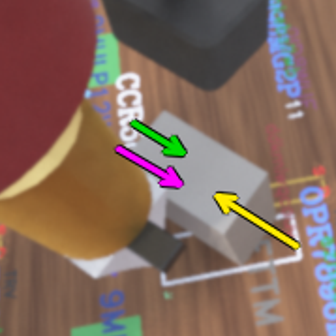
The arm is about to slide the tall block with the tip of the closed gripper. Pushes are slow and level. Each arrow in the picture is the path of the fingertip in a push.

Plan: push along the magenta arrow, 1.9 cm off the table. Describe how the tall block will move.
It slides along with almost no turn.
